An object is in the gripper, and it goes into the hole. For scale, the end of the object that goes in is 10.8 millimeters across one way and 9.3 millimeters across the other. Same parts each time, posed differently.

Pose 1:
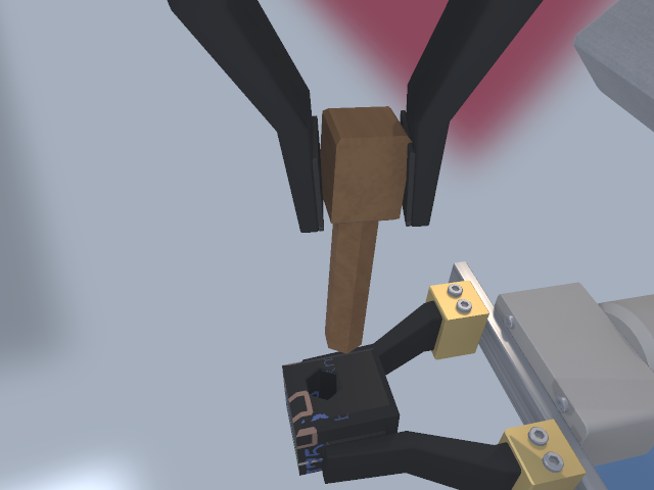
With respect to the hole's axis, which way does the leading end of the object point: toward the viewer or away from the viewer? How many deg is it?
toward, 3.0 deg
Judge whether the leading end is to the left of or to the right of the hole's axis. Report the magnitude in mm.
right, 5.7 mm
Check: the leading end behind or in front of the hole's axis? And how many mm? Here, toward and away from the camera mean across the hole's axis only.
behind, 1.2 mm
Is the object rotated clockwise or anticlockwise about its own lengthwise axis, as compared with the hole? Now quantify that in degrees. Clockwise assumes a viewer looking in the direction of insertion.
clockwise, 2.0 deg

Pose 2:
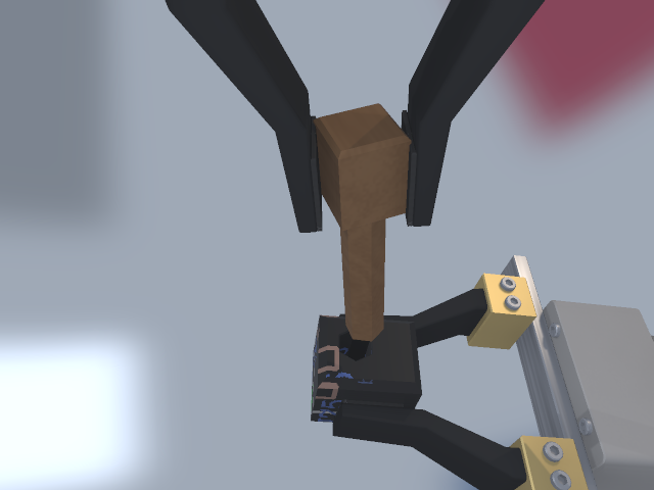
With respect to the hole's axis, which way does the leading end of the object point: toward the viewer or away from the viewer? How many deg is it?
toward, 2.2 deg
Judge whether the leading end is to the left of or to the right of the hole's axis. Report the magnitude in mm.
right, 1.1 mm
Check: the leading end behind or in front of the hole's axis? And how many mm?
in front, 1.4 mm
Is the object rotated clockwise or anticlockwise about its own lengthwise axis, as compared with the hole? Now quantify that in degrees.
anticlockwise, 19.9 deg

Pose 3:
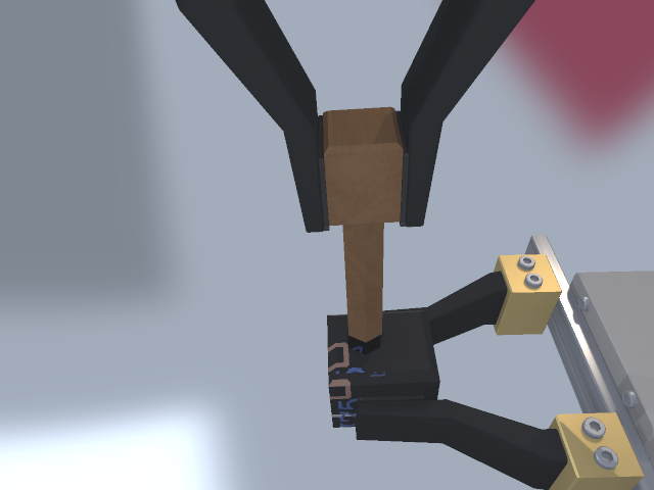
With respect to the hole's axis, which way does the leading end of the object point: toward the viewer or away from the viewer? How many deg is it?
0.0 deg
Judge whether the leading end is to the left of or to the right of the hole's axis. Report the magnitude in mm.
0.0 mm
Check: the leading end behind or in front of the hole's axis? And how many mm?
0.0 mm
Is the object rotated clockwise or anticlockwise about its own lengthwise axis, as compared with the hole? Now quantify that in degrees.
0.0 deg

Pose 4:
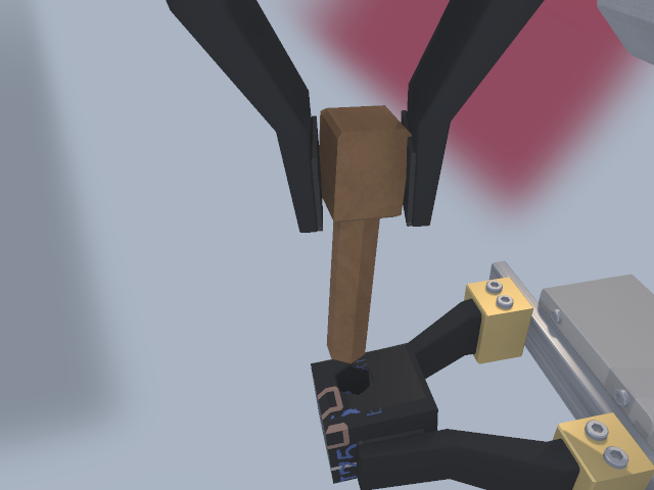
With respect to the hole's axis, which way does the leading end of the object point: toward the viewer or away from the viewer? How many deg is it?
toward, 1.4 deg
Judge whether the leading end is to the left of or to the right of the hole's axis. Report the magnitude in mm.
left, 1.5 mm
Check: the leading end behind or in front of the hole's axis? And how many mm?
behind, 1.5 mm
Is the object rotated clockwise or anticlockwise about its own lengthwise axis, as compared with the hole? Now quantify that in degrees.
anticlockwise, 3.0 deg

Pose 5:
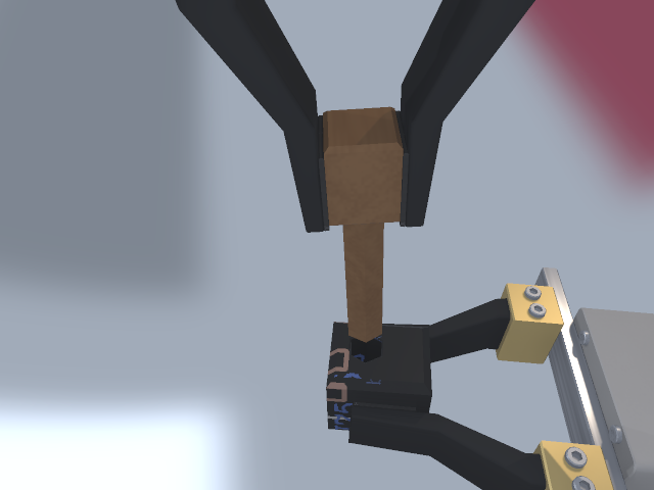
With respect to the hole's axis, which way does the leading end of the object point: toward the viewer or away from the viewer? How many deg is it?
away, 1.7 deg
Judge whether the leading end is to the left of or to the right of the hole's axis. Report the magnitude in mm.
left, 0.6 mm
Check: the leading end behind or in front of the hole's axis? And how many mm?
in front, 3.8 mm
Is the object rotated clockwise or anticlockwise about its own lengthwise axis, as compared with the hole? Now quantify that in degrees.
anticlockwise, 6.4 deg
